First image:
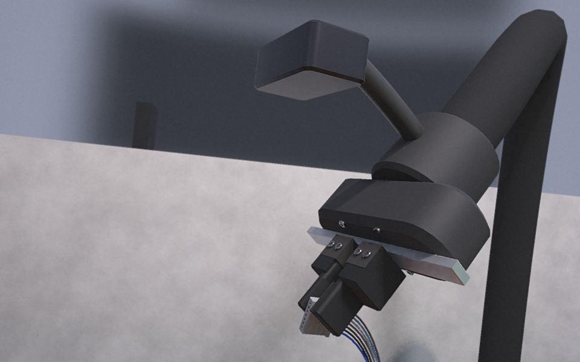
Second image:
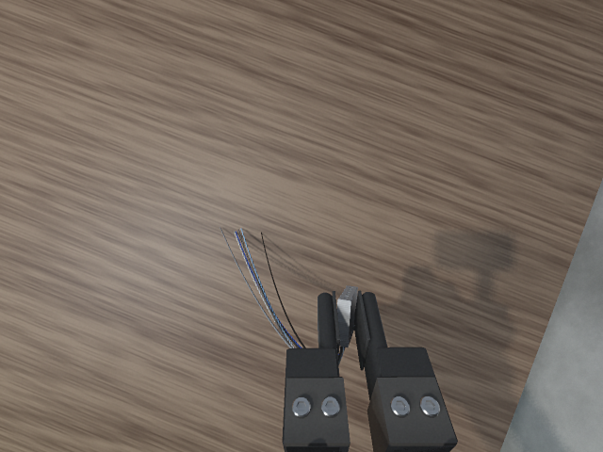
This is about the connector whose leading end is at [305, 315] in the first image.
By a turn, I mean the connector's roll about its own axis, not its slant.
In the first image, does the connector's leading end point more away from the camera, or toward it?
Toward
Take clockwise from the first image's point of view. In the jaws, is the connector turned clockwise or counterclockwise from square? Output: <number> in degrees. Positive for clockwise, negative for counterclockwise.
17
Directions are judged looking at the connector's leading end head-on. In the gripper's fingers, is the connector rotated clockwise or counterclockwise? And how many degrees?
17 degrees clockwise
